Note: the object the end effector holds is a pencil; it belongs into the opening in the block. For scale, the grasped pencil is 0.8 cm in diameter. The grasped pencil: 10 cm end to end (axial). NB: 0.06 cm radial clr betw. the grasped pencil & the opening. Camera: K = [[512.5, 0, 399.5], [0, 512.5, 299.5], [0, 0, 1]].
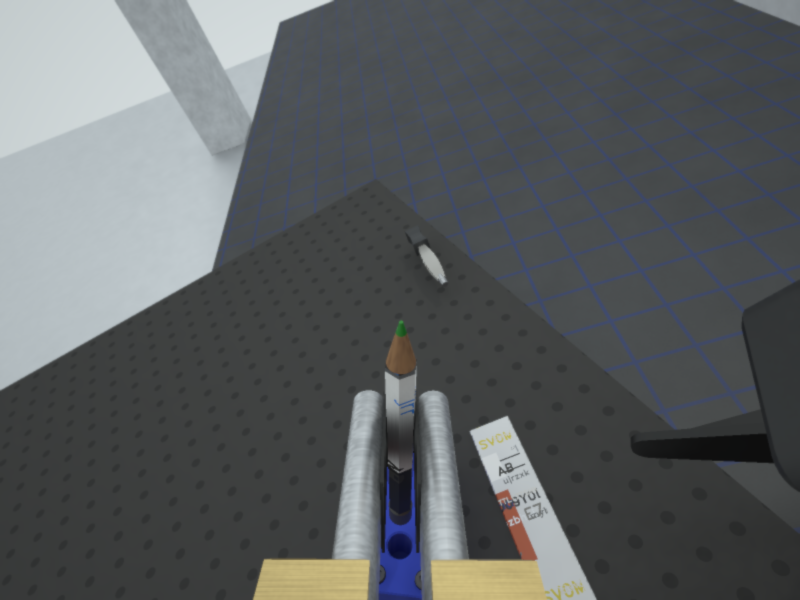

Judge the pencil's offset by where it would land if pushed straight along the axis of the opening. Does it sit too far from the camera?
Yes.
